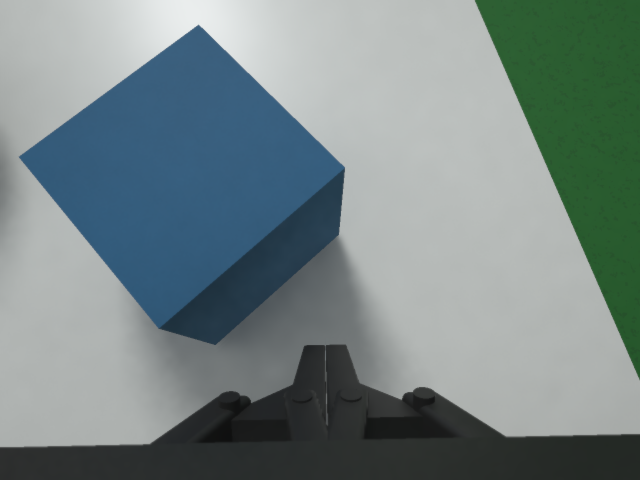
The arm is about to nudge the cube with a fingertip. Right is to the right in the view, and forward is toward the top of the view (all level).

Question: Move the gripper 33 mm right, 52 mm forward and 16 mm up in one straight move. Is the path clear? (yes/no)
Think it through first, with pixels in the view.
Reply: Path of the gripper's tip: (325, 368) to (444, 170)
Height above the table: 27 mm to 43 mm
Nothing is in the way.
Answer: yes

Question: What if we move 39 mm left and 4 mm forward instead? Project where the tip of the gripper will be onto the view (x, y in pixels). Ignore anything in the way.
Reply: (185, 352)
